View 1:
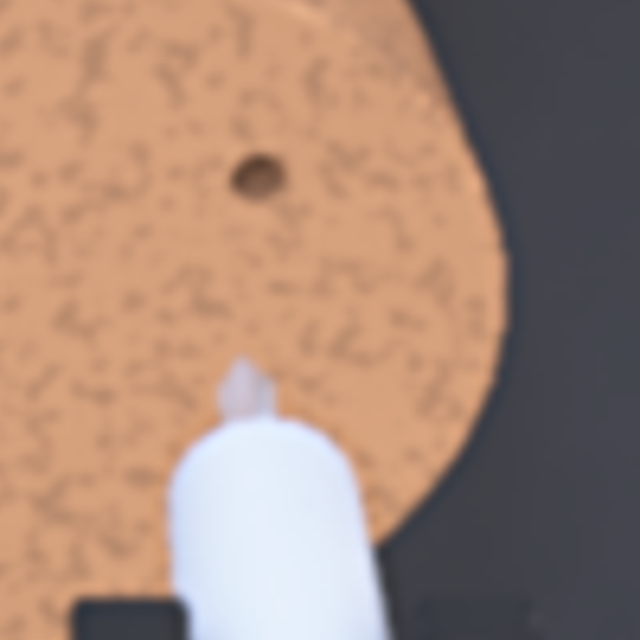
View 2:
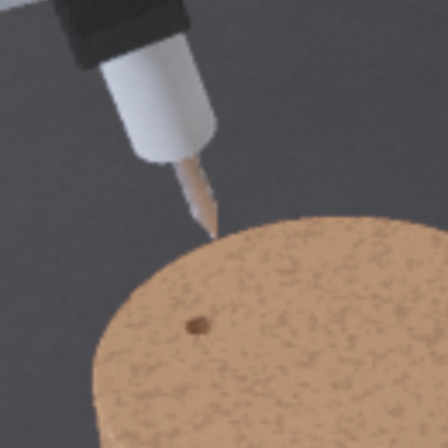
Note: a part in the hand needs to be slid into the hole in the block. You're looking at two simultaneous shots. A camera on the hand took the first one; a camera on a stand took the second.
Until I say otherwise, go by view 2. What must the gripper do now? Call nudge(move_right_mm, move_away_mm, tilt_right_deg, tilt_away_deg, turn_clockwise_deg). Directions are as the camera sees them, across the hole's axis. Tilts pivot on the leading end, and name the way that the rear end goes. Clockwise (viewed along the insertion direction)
nudge(-4.2, 3.3, 11, 7, 0)
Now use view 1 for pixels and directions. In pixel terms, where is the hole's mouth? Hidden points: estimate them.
(258,177)
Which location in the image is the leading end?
(241,359)
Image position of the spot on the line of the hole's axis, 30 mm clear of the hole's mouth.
(319,403)
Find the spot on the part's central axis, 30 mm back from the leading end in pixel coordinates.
(270,554)
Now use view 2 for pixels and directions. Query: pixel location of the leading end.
(215,237)
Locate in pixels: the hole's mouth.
(199,326)
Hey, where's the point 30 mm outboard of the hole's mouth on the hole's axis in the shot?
(180,175)
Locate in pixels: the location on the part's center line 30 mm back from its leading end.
(161,99)
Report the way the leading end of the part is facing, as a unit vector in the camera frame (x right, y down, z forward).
[0.19, 0.71, 0.68]
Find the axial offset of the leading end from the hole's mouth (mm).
19.7 mm
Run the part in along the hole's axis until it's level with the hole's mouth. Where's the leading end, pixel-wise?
(227,335)
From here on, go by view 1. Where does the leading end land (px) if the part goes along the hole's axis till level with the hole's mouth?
(207,215)
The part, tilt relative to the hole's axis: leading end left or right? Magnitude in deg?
right, 2 degrees
